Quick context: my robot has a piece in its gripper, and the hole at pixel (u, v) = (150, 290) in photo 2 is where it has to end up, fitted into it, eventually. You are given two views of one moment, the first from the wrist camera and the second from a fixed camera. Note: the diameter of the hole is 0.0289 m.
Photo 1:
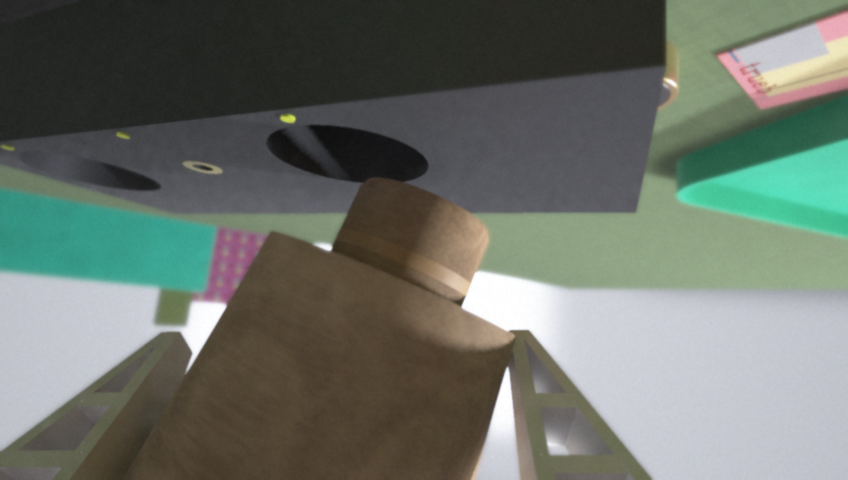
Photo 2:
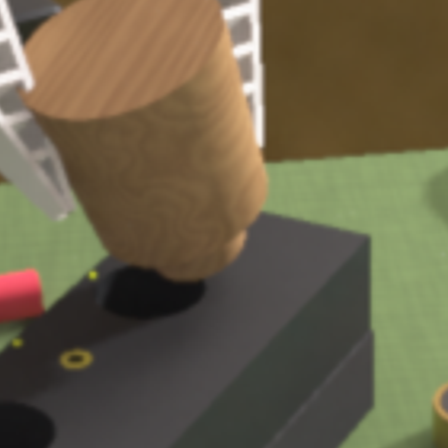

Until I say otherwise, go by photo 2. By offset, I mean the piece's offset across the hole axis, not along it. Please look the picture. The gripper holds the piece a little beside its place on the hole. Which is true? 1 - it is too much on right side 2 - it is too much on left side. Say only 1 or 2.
1
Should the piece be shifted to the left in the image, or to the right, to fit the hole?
It should be shifted to the left.
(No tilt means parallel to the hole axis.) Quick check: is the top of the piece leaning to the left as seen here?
Yes.
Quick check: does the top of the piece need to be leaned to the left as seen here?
No.
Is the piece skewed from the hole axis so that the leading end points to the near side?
No
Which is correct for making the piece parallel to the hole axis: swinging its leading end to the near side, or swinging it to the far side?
Near side
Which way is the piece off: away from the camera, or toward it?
away
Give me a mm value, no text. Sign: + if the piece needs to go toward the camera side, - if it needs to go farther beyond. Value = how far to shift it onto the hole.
6.8
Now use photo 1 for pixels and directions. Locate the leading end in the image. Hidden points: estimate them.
(426, 209)
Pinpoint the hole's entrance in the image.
(349, 159)
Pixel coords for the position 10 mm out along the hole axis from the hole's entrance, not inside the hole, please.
(342, 212)
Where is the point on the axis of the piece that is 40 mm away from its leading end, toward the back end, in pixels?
(333, 423)
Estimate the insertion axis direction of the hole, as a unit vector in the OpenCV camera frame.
[0.09, -0.98, 0.18]
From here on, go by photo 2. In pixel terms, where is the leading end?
(198, 248)
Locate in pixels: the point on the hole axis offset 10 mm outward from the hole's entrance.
(147, 256)
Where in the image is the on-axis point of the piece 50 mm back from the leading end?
(138, 98)
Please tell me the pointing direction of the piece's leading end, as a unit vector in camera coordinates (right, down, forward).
[0.27, 0.68, 0.68]
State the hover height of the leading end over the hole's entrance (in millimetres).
7.5 mm
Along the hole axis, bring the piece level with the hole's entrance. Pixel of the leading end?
(200, 273)
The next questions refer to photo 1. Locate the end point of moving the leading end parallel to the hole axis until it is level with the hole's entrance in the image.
(430, 170)
